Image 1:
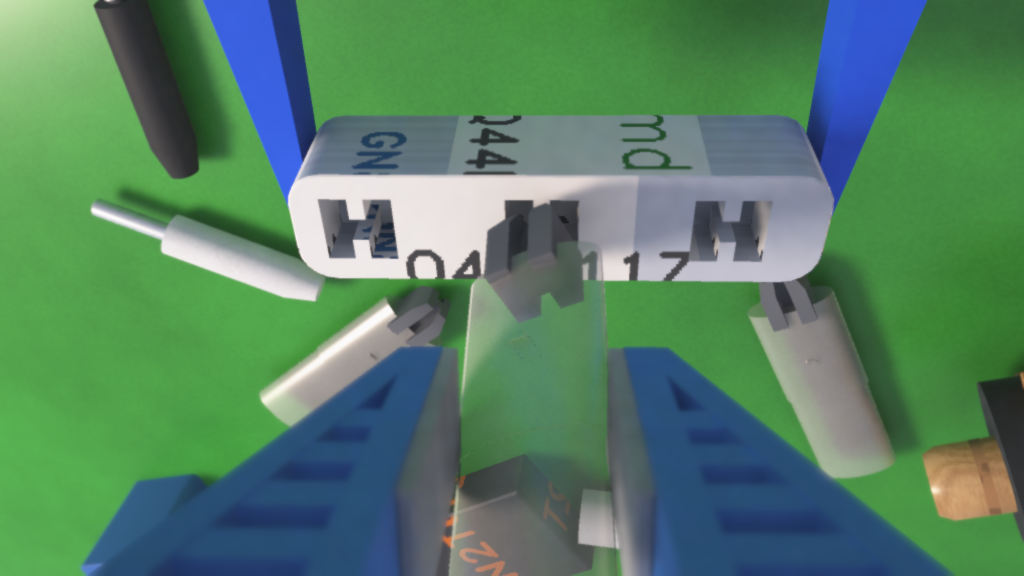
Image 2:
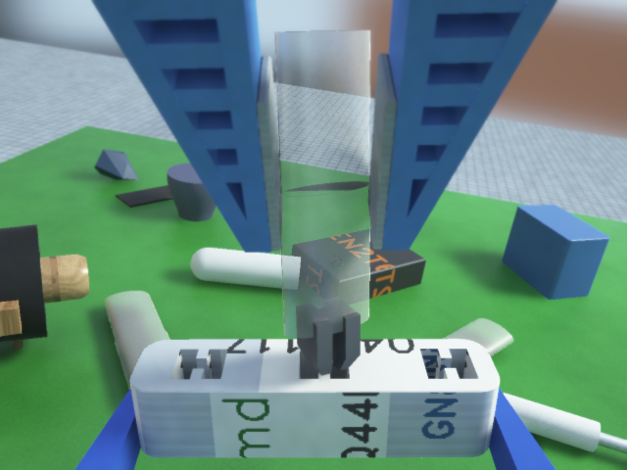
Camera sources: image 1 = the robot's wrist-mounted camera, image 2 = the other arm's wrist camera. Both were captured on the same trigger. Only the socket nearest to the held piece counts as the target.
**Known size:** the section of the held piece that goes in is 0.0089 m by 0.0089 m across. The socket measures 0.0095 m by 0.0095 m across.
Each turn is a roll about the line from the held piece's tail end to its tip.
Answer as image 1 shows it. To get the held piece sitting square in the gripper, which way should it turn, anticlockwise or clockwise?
clockwise
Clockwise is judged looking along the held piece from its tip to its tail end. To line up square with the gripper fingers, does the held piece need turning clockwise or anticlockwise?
anticlockwise
